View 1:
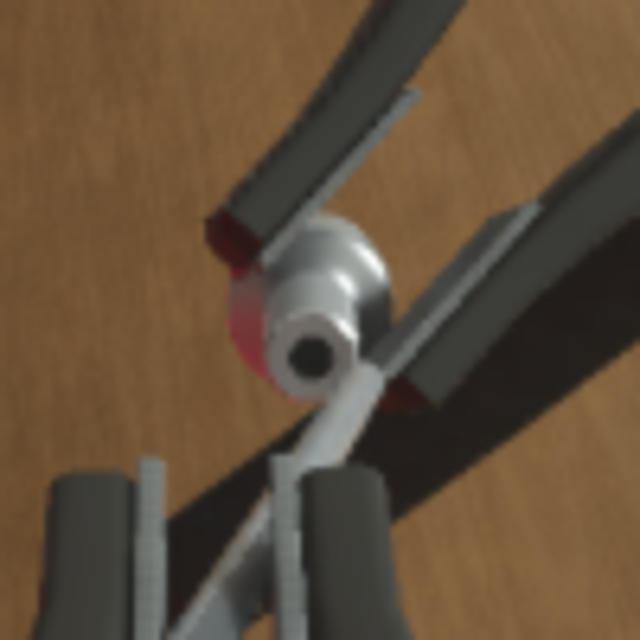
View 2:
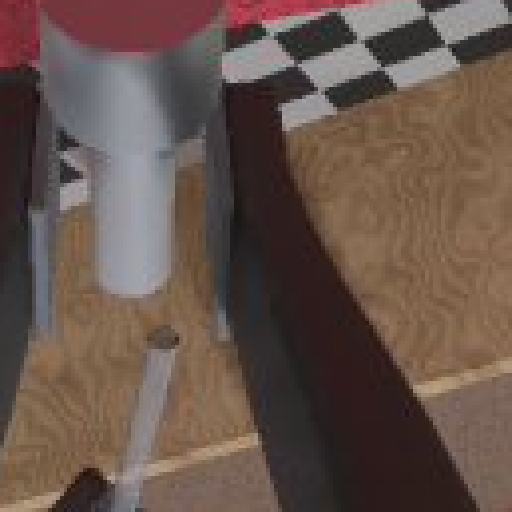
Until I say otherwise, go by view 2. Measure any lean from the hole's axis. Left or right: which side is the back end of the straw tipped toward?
Left

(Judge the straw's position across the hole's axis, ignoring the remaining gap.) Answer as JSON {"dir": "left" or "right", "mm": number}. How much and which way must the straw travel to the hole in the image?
{"dir": "left", "mm": 4.2}

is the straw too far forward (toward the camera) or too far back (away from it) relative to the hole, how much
too far forward, 3.1 mm

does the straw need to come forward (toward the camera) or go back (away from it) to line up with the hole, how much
back, 3.1 mm

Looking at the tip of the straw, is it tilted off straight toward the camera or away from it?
Toward

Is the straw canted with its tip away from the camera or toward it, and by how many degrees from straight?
Tip toward the camera, 5°

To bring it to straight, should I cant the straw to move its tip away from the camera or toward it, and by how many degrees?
Tip away from the camera, 5°
